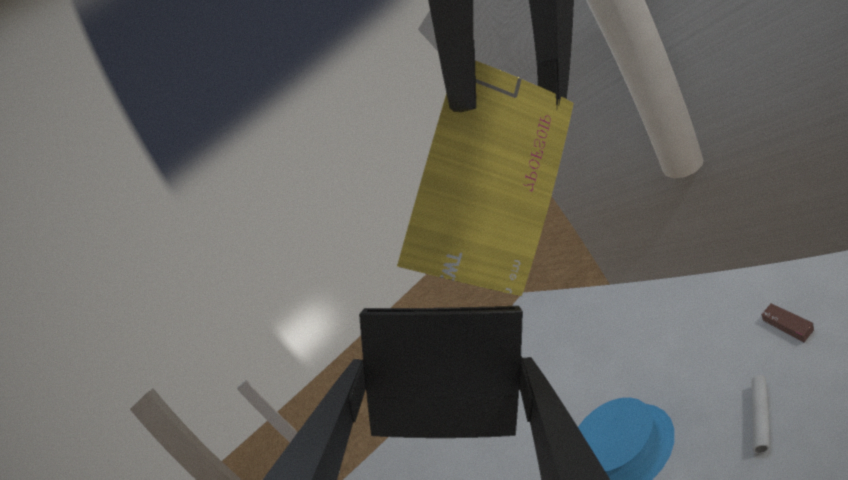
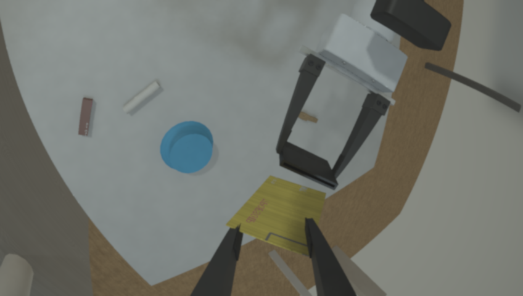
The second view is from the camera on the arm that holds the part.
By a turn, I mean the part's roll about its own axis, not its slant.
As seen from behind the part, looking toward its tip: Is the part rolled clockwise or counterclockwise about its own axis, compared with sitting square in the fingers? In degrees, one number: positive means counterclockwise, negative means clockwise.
-15
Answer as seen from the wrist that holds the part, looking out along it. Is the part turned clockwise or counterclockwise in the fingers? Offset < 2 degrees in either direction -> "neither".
Clockwise
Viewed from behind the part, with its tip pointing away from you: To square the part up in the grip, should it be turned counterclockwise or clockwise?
Counterclockwise
